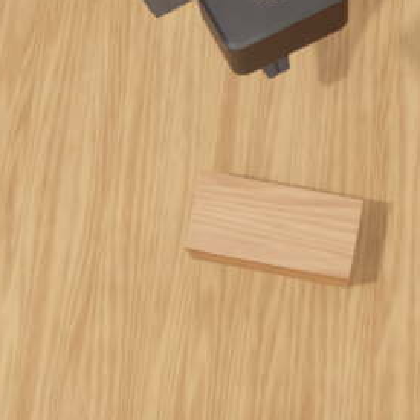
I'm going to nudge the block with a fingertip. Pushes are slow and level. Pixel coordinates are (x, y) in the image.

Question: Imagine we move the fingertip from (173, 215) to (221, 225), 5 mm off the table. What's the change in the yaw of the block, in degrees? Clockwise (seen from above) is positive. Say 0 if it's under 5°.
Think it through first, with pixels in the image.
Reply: In the image, it goes mostly right.
The center of mass is at (275, 230). Projected to the push's height, it's at (276, 235).
The push's line passes through the center of mass.
Pushing right, through the center of mass, slides it with almost no turn.
Answer: 0
